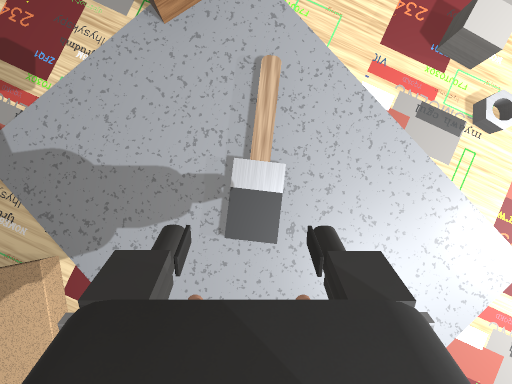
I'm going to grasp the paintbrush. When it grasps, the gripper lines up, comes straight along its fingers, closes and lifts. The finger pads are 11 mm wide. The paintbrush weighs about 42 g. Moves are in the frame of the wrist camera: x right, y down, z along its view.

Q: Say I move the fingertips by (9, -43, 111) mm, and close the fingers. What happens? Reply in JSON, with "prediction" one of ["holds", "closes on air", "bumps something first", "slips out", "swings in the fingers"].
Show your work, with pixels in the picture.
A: Open fingertips: (227, 168) and (296, 169)
Their height above the table: 9 mm
Way in: clear.
The fingers overlap it by 7 mm from their tips.
Width at the pads: 47 mm
Once gripped, the pads press on it about 5° from head-on.
Weight: about 42 g
Center of mass: (259, 165)
The pads can hold that.
Answer: {"prediction": "holds"}
